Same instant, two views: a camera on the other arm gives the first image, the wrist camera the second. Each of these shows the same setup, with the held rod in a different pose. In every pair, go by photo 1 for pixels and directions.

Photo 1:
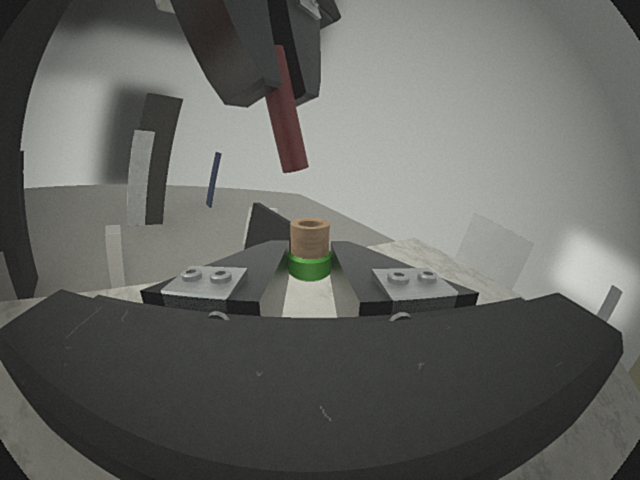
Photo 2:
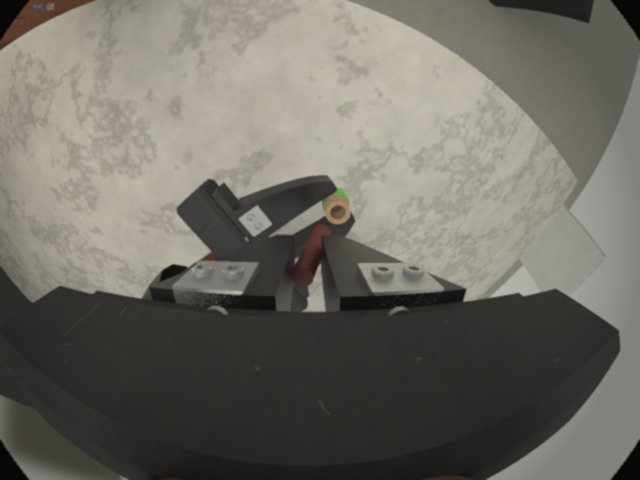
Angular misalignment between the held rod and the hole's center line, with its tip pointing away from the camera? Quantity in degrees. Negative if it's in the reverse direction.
6.8

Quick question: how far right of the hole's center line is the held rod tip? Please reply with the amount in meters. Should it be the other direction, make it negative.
-0.0059

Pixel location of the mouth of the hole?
(310, 222)

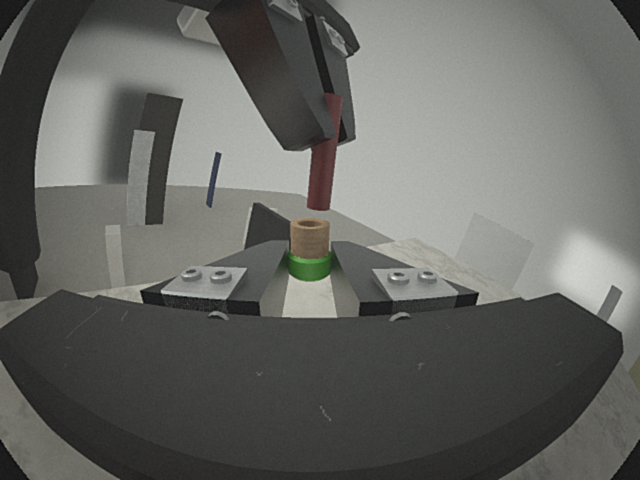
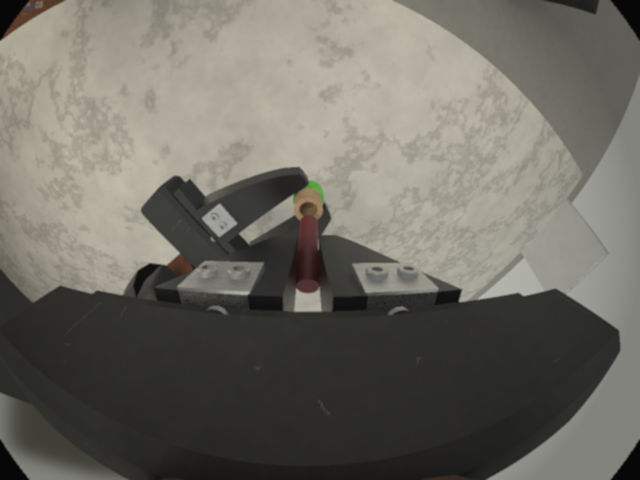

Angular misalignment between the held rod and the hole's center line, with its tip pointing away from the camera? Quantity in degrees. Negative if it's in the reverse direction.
2.9

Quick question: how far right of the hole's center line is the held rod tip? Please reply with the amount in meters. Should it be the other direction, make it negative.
0.0032

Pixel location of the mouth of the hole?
(310, 222)

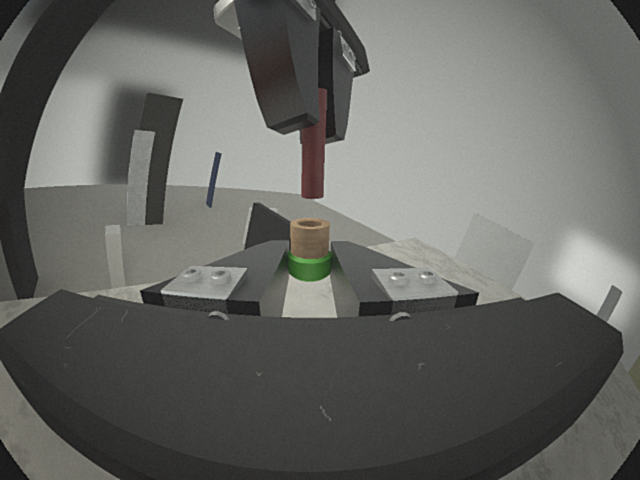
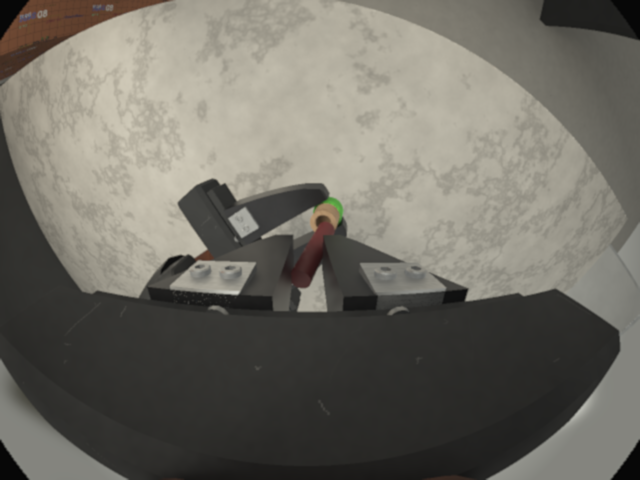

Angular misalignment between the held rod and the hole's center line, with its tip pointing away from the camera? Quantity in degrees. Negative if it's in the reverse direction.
3.9

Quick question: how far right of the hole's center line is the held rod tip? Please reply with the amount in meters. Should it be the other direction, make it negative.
0.0007

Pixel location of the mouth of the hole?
(310, 222)

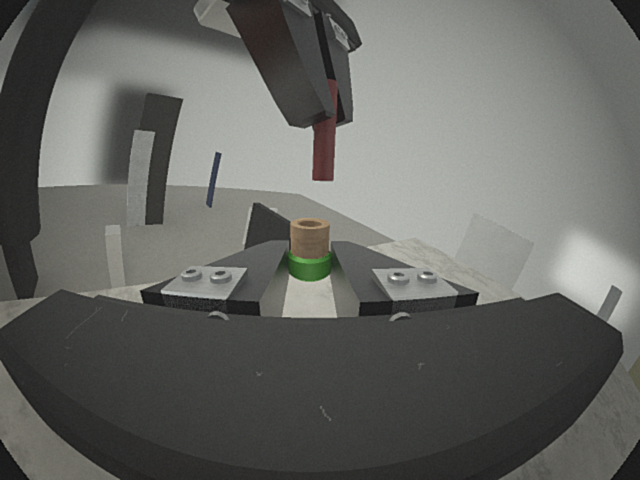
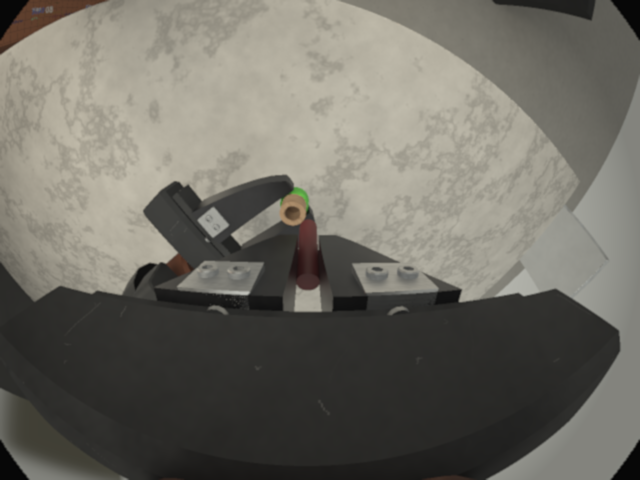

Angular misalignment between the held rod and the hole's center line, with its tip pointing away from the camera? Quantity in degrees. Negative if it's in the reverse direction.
-1.0

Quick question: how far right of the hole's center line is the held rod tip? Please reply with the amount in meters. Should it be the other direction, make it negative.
0.0050

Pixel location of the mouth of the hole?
(310, 222)

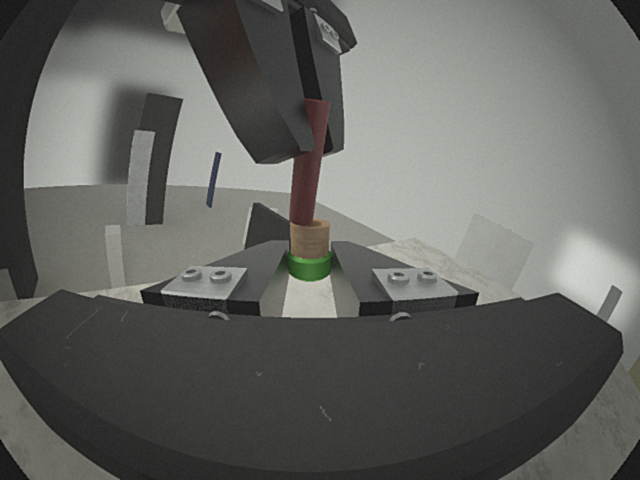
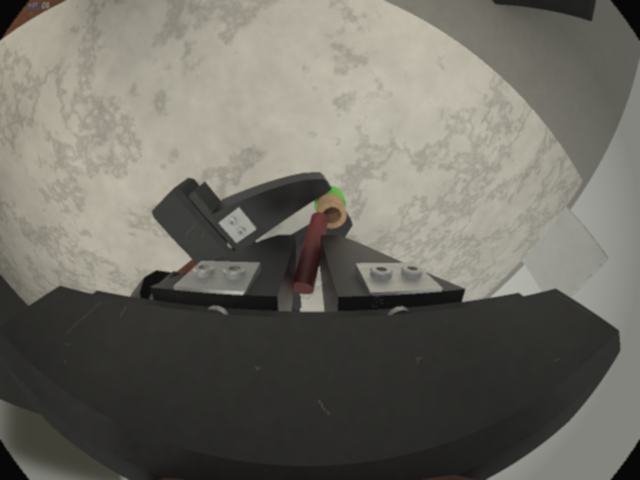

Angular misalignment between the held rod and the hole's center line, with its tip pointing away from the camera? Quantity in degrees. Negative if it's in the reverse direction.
16.7

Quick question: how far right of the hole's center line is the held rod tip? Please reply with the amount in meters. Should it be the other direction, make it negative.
-0.0038

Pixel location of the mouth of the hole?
(310, 222)
